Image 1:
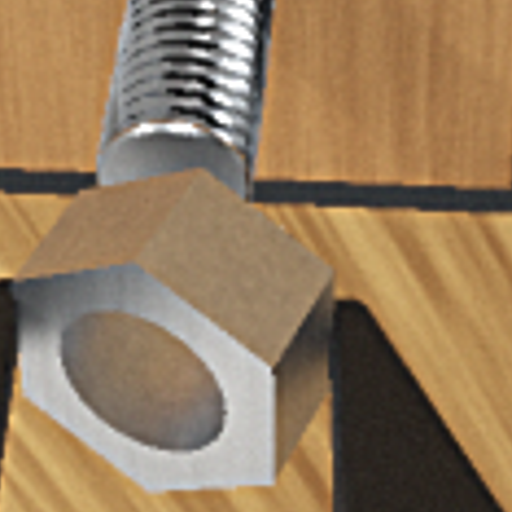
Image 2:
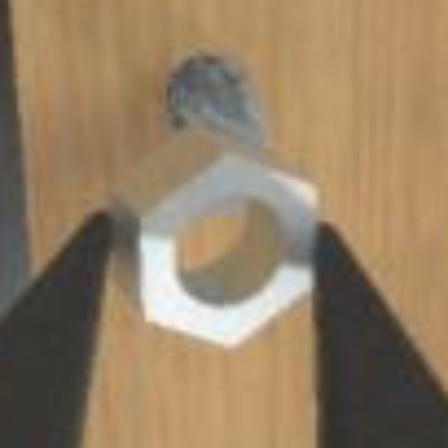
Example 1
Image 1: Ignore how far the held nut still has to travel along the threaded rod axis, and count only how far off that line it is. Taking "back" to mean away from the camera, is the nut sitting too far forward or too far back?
too far forward
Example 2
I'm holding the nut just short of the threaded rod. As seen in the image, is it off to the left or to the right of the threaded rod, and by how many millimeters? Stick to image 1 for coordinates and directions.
To the right, 3.5 mm
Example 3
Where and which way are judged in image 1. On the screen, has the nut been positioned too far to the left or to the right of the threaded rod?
It has been positioned too far to the right.
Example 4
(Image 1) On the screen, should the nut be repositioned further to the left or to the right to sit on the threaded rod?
It should be repositioned further to the left.
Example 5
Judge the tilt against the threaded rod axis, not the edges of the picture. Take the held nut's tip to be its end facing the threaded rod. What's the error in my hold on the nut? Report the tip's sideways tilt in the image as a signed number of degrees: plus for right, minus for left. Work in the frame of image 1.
20.3°
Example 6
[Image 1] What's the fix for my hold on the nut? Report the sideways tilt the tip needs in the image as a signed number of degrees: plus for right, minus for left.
-20.3°
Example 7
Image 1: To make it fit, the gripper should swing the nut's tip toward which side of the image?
Left
